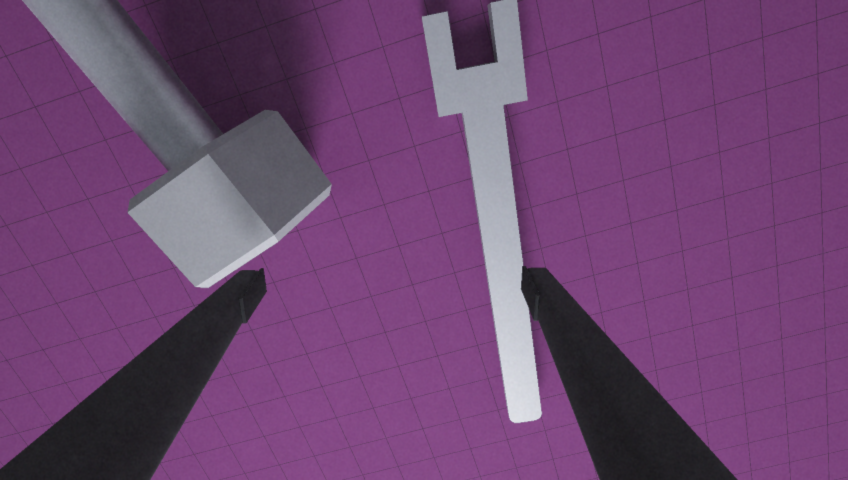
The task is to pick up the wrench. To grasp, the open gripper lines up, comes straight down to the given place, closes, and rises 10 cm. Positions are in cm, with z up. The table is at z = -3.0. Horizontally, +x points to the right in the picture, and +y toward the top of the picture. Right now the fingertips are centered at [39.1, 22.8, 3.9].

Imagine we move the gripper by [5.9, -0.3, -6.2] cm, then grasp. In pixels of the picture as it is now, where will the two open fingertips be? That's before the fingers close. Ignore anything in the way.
[440, 225] and [627, 224]

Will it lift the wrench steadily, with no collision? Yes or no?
Yes
